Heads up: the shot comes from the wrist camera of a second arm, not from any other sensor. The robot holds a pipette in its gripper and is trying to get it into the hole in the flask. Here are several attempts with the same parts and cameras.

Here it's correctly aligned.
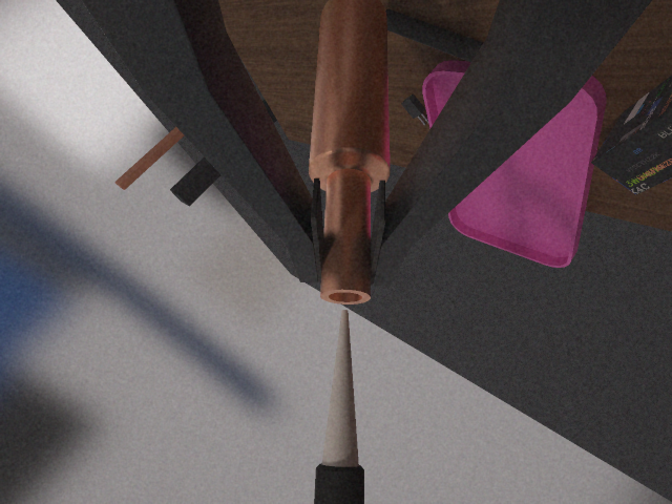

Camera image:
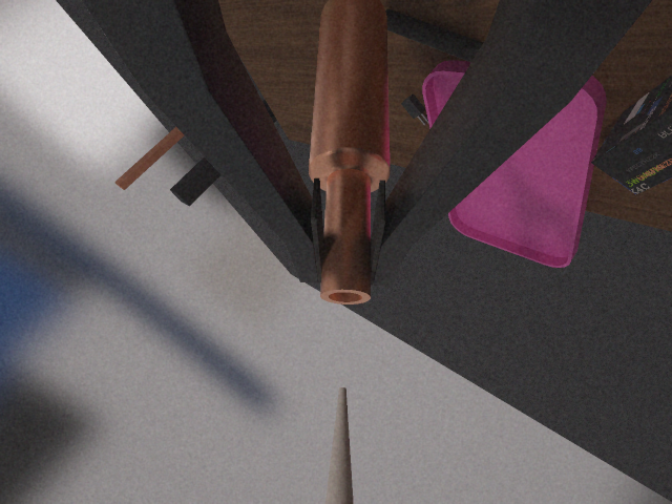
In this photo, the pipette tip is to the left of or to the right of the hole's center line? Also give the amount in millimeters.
0 mm
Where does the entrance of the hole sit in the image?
[345, 297]

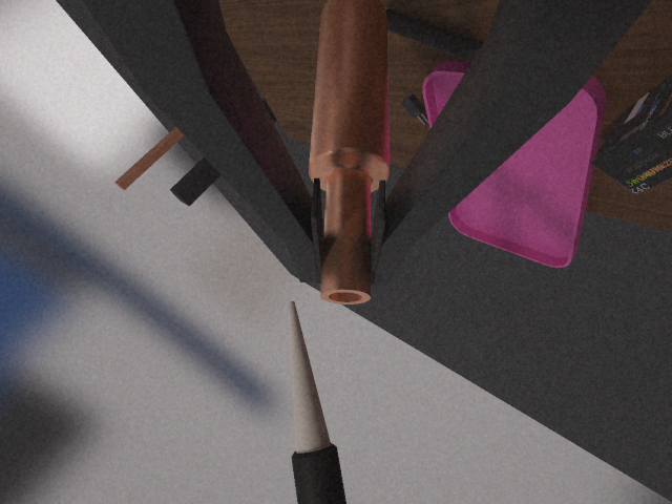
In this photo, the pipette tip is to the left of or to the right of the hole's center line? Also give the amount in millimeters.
Left, 18 mm
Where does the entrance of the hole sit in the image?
[345, 297]
